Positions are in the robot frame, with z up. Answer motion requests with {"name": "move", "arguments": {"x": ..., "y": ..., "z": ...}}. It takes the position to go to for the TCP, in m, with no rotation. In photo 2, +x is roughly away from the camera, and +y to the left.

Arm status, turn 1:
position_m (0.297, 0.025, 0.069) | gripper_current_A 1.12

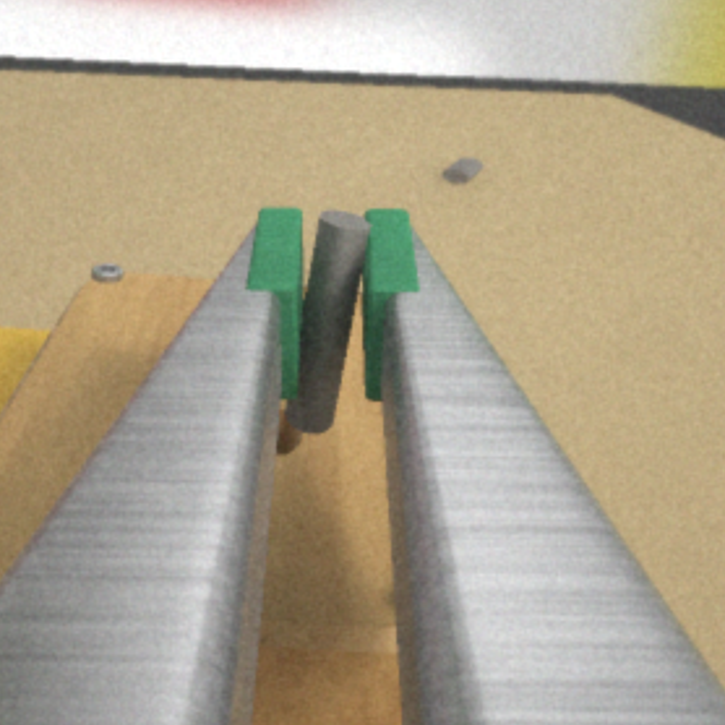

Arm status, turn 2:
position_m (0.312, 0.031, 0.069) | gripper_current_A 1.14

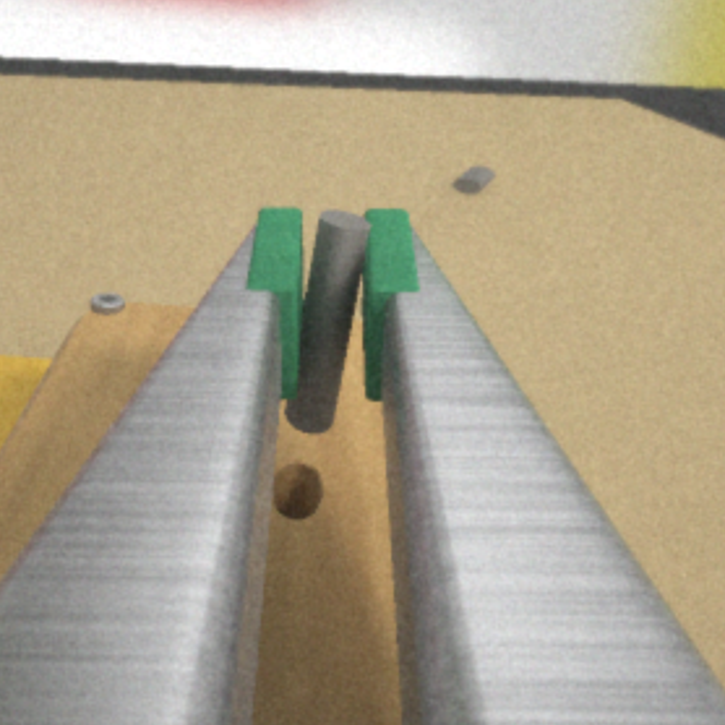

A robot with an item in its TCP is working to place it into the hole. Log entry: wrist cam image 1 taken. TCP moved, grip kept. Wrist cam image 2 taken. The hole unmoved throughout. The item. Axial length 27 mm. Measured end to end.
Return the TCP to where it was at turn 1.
{"name": "move", "arguments": {"x": 0.297, "y": 0.025, "z": 0.069}}
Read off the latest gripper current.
1.14 A
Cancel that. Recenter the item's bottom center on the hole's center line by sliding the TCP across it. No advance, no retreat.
{"name": "move", "arguments": {"x": 0.312, "y": 0.032, "z": 0.069}}
